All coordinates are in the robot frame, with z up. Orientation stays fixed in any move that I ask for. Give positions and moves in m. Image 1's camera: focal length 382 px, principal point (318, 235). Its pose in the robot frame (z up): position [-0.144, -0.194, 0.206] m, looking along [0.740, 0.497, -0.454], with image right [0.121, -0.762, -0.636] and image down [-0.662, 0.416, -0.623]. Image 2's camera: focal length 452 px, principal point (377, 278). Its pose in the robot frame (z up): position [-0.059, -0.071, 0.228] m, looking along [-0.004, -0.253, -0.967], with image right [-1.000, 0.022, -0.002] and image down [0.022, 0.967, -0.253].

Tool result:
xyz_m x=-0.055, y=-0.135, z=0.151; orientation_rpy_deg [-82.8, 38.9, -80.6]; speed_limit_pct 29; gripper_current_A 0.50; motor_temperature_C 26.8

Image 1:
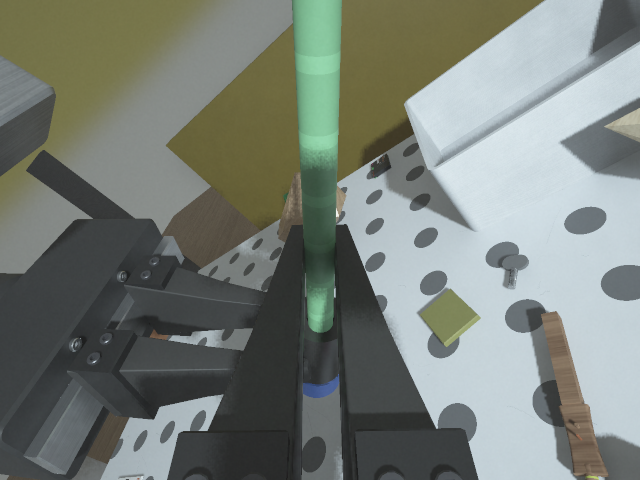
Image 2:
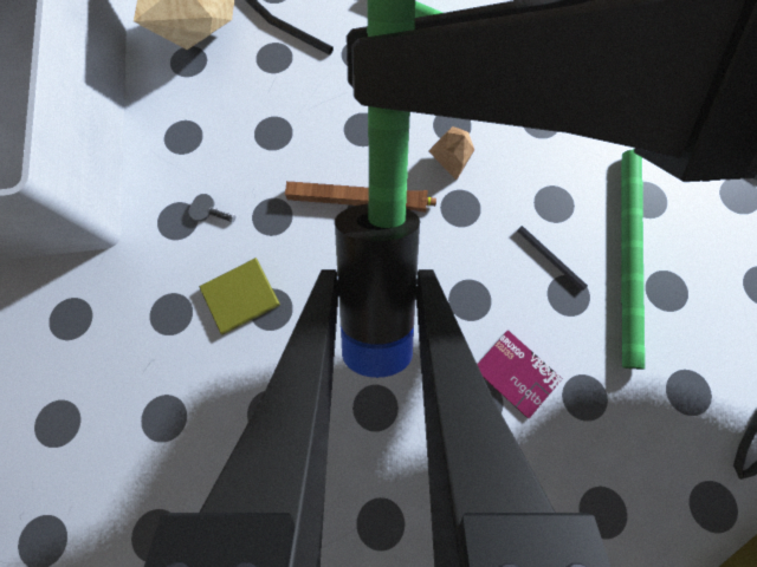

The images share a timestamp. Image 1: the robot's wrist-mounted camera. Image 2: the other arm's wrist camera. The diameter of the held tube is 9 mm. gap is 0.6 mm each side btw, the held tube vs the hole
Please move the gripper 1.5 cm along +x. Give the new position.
x=-0.040, y=-0.135, z=0.151

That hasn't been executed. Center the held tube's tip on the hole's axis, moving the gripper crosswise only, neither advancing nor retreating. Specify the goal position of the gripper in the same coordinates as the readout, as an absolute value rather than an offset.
x=-0.053, y=-0.135, z=0.151
